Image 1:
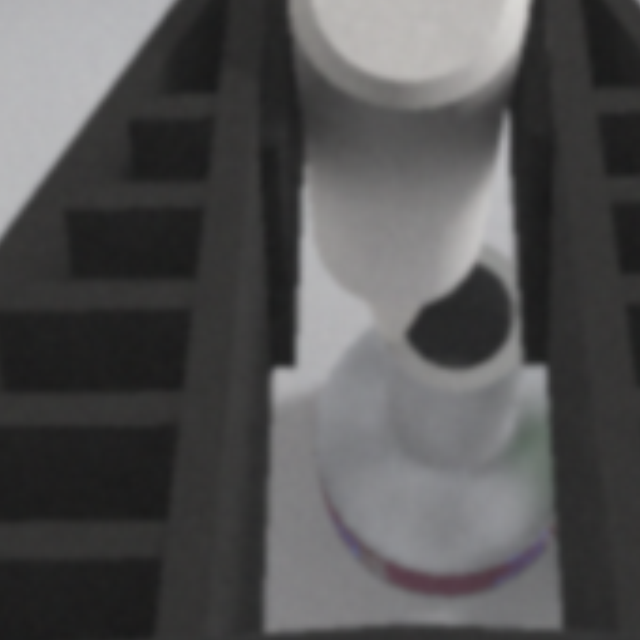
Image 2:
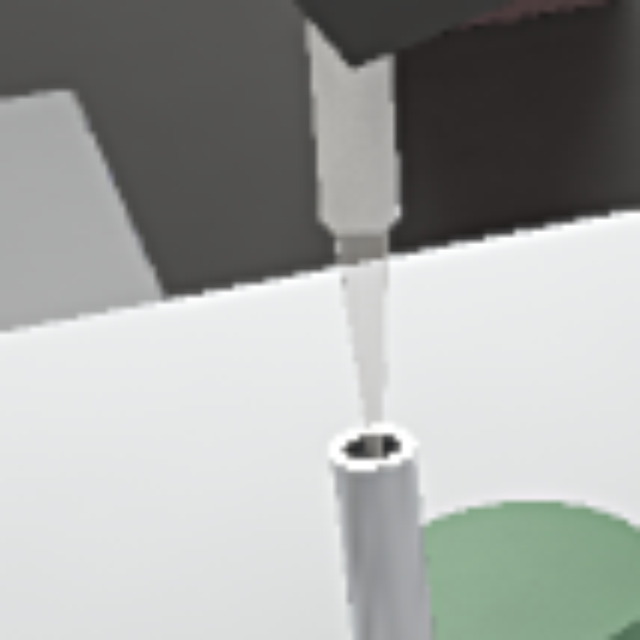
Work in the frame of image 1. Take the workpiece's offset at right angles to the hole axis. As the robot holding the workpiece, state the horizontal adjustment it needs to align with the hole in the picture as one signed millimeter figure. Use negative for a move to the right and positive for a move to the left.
-5 mm
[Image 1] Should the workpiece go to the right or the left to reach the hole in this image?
The right
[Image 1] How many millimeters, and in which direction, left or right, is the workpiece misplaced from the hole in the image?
5 mm, left
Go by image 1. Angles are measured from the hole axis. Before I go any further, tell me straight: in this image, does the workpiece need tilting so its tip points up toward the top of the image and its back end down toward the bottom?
No
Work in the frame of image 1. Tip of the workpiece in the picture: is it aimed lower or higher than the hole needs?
higher
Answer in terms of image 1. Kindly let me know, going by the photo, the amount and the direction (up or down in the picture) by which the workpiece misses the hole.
Down, 2 mm
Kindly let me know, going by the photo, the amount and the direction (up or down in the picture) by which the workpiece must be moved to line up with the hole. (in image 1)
Up, 2 mm
